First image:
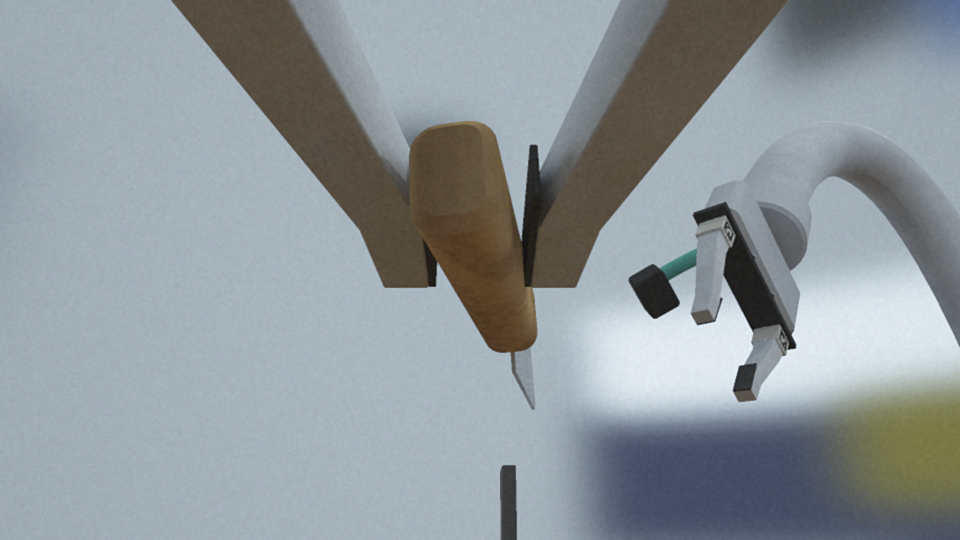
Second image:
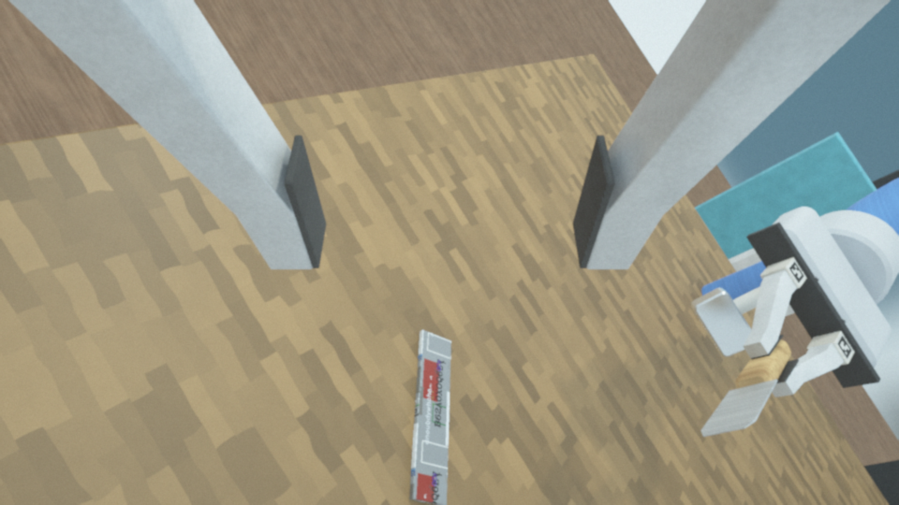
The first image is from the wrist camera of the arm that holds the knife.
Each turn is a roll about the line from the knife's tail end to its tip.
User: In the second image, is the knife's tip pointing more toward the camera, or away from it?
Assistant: Toward
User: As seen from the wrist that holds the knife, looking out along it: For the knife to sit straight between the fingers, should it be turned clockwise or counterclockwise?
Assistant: Clockwise
